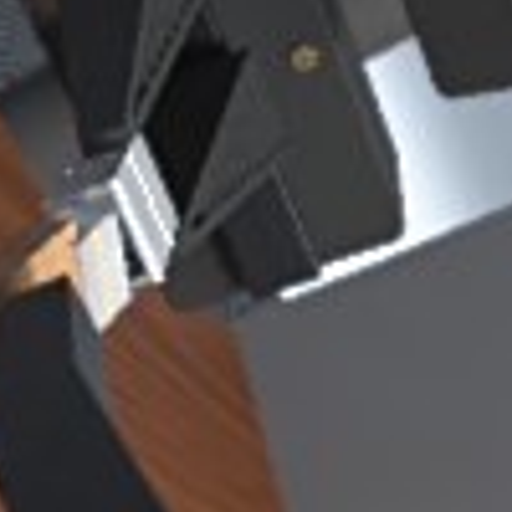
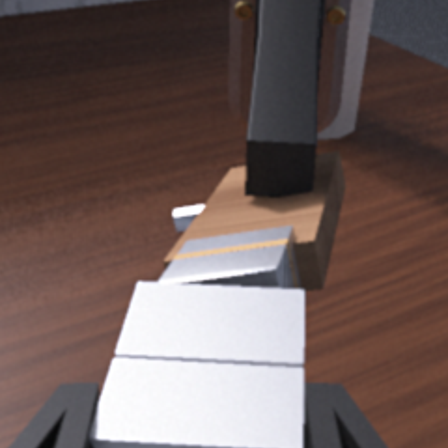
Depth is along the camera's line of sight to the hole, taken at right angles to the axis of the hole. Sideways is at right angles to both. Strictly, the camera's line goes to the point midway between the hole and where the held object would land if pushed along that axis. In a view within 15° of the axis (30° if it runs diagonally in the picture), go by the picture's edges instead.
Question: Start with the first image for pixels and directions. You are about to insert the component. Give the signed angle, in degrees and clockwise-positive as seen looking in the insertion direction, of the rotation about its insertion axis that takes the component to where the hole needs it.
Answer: -13.5°
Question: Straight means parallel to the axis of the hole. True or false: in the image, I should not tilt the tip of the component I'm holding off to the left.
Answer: False
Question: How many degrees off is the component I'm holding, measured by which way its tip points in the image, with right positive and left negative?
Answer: 11.7°
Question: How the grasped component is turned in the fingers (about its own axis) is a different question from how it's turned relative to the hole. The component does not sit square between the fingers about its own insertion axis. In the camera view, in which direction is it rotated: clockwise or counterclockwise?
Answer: Clockwise
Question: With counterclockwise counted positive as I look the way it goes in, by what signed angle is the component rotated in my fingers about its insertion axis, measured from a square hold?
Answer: -16.7°
